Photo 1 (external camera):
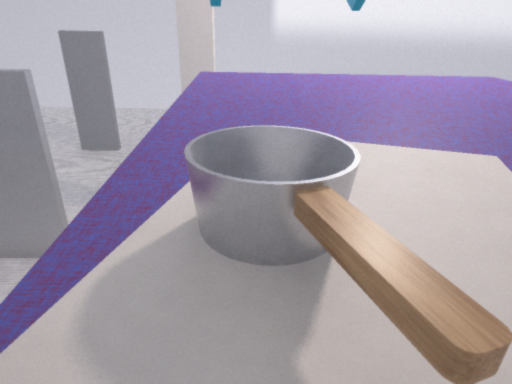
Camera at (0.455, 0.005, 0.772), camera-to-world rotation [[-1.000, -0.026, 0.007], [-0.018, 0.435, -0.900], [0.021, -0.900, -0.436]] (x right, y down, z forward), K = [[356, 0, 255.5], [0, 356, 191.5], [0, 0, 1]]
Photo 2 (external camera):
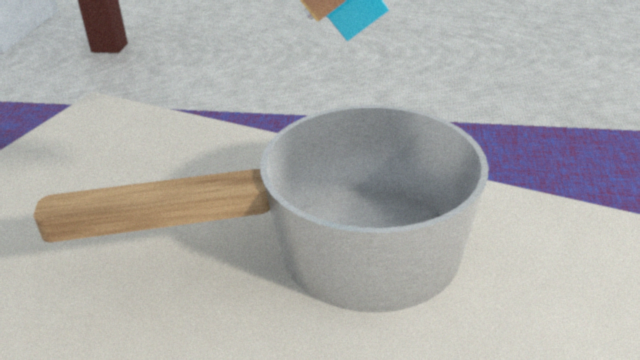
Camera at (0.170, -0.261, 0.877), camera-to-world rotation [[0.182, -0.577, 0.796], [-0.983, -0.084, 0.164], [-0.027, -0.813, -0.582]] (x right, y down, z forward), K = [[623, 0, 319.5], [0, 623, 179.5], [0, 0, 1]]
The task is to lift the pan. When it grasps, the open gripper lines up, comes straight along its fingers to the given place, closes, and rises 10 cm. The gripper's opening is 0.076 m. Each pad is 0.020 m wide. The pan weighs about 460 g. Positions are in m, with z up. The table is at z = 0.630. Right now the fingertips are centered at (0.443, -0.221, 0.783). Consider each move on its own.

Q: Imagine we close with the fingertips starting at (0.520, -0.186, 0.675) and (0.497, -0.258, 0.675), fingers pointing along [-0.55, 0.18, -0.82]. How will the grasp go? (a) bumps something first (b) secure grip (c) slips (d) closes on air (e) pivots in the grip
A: a

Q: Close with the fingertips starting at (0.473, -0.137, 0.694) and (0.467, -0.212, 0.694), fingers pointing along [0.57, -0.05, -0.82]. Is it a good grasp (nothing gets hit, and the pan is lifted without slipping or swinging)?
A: No.
